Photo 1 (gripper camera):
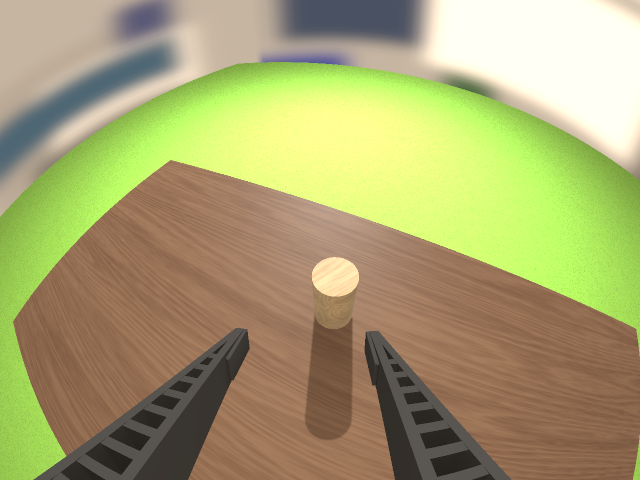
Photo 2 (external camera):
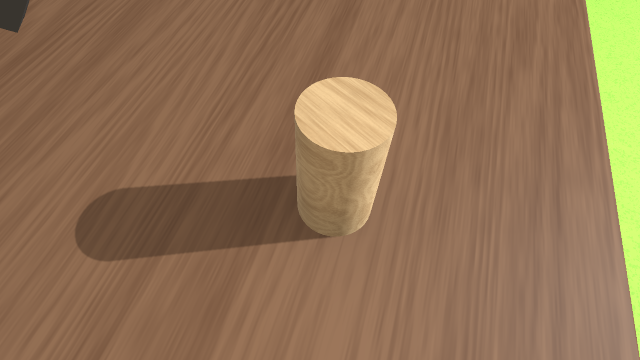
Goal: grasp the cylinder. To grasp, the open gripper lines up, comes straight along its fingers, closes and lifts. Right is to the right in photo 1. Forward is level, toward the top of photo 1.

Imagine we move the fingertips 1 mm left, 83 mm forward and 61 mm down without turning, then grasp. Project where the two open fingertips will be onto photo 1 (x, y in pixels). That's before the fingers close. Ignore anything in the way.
(278, 272) and (346, 273)

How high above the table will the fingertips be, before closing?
69 mm

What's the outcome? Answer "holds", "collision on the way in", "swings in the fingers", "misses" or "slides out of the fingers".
collision on the way in

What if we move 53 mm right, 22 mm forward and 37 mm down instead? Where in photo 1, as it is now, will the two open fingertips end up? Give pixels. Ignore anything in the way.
(346, 327) and (430, 323)

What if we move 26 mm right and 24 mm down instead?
(304, 354) and (403, 351)

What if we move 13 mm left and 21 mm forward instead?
(232, 302) and (337, 305)

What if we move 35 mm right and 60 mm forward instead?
(318, 247) and (409, 247)
